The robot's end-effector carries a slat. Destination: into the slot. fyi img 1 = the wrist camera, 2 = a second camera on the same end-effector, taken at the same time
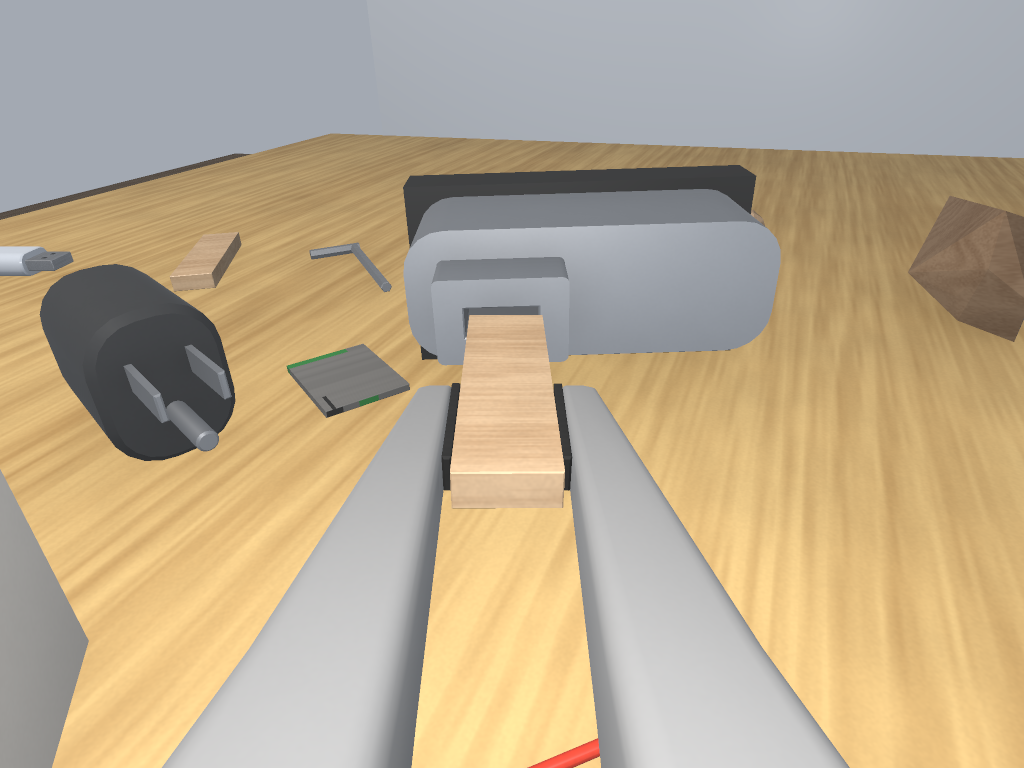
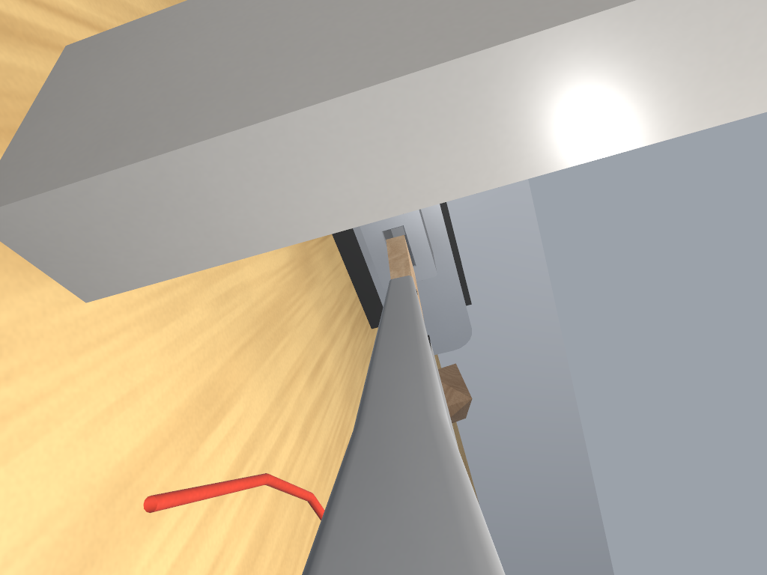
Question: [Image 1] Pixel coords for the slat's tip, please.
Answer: (505, 328)
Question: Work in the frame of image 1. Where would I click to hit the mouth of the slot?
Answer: (501, 322)
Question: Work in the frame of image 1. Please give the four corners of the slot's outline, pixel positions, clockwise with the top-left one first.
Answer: (463, 309), (538, 306), (539, 335), (465, 338)
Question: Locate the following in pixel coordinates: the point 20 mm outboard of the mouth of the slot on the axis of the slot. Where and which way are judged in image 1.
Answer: (501, 365)
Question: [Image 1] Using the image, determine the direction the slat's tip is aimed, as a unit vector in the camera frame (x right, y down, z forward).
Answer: [-0.01, -0.46, 0.89]
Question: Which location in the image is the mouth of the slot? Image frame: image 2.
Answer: (399, 249)
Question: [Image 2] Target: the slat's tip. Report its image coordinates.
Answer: (400, 256)
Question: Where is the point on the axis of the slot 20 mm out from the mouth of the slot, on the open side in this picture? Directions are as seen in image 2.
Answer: (402, 283)
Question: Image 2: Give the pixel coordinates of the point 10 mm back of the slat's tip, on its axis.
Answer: (403, 272)
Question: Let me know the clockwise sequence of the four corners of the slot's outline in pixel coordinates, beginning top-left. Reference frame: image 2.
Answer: (382, 232), (402, 226), (415, 265), (396, 270)
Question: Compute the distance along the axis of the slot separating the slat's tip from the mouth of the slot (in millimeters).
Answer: 3.0 mm
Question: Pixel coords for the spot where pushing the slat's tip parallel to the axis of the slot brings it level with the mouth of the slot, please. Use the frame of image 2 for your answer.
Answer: (400, 251)
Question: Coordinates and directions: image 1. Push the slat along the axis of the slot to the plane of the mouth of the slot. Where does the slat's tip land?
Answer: (505, 322)
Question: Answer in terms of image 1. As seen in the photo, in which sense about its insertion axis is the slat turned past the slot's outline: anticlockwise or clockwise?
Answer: clockwise
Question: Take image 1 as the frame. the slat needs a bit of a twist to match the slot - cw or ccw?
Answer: ccw
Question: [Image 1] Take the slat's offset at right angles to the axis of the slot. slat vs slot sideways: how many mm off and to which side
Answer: 0.9 mm, right
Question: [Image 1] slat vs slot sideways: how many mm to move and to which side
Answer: 0.9 mm, left
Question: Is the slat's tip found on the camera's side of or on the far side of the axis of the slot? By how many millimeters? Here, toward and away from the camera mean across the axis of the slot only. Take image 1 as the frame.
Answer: 0.0 mm
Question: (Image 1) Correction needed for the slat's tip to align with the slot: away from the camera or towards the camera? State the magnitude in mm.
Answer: 0.0 mm
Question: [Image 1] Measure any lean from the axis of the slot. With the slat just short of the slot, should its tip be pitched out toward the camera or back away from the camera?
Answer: Out toward the camera
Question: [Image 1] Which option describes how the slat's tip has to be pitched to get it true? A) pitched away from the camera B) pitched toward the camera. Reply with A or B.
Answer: B
